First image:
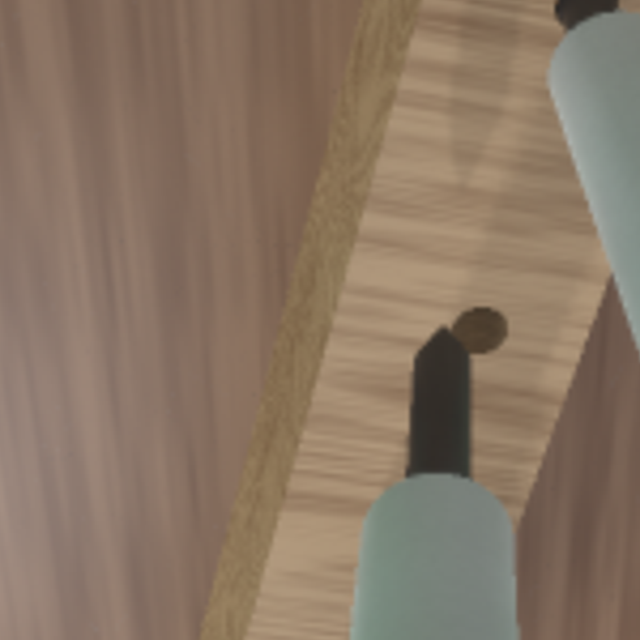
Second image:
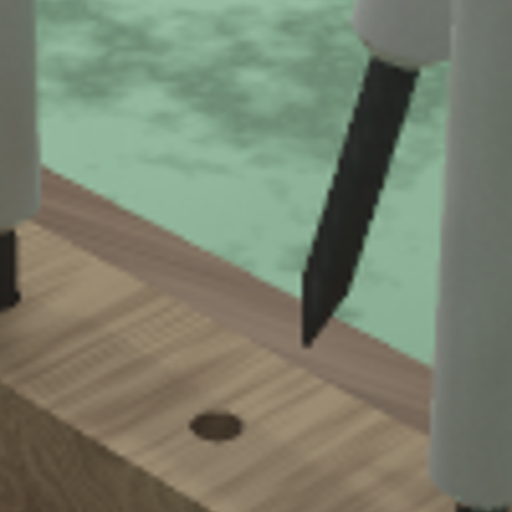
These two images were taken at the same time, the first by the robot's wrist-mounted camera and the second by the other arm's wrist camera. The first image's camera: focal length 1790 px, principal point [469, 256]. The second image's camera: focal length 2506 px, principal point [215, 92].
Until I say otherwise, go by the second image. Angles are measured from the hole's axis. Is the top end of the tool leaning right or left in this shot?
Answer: Right.

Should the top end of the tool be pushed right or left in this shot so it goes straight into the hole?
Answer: Left.

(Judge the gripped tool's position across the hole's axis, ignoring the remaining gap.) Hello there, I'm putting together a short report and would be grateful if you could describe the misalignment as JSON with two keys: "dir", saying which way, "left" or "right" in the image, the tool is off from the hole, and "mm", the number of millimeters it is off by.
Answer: {"dir": "right", "mm": 9}

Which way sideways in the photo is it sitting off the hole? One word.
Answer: right
